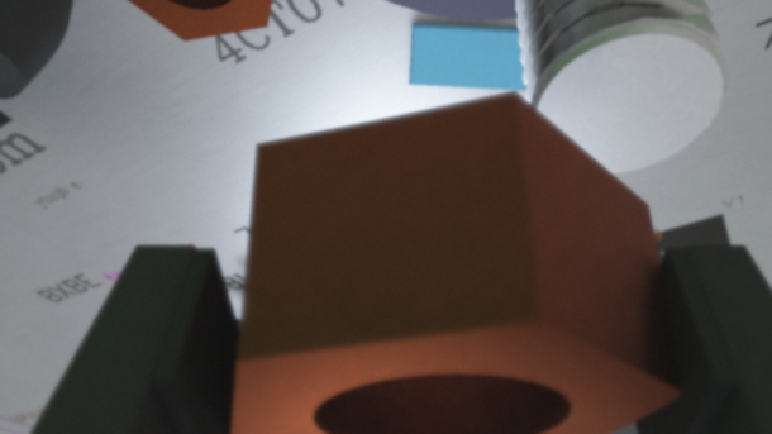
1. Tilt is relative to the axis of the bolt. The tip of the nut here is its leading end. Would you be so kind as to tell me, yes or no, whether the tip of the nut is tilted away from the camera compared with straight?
No
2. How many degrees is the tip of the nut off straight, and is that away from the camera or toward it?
4°, toward the camera
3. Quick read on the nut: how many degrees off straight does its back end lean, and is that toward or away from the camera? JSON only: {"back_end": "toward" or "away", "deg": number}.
{"back_end": "away", "deg": 4}
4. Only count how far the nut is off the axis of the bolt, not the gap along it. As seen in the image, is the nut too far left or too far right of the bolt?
Too far left
